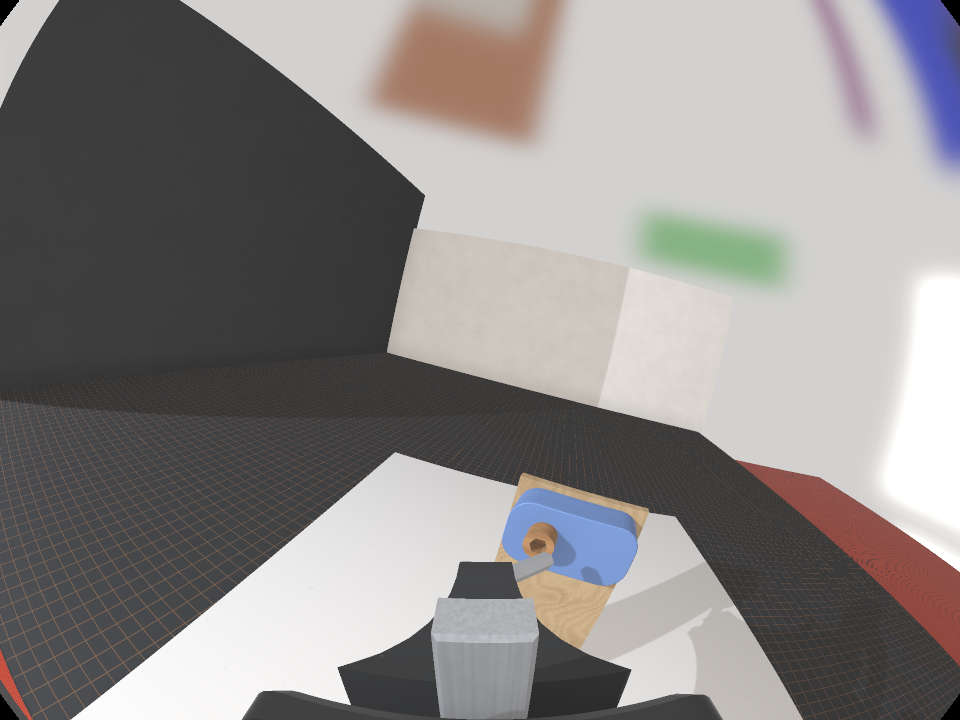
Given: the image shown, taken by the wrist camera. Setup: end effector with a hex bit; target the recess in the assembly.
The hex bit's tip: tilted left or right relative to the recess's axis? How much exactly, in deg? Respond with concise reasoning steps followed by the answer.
Tip at (547, 559)
10 mm back along its center line: (527, 568)
If it were straight, that would be at (542, 575)
The difference has a component of 16.1 px left
At about 3.05 px/mm, that's 16.1 / 3.05 = 5.3 mm
Its tail end leans asin(5.3 / 10) = 32° that way, so its tip points right
So: 32° right
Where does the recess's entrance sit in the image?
(538, 546)
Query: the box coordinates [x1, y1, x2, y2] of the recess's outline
[529, 538, 546, 553]
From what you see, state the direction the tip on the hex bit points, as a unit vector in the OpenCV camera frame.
[0.77, 0.09, 0.63]
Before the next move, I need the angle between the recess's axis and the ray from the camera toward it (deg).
32
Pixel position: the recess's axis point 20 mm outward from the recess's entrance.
(525, 575)
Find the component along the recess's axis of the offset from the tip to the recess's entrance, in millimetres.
8.2
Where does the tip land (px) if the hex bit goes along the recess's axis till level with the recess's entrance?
(551, 548)
